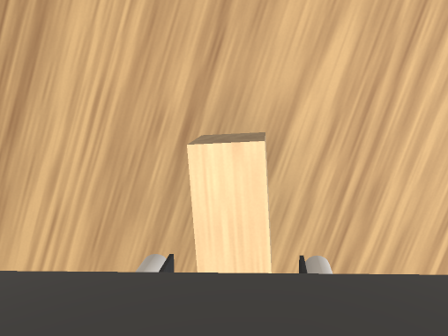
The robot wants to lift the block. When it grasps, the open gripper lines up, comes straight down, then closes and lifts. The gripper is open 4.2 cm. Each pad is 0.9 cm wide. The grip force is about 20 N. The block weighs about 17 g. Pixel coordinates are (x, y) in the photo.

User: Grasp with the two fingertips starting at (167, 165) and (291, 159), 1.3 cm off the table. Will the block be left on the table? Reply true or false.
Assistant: false
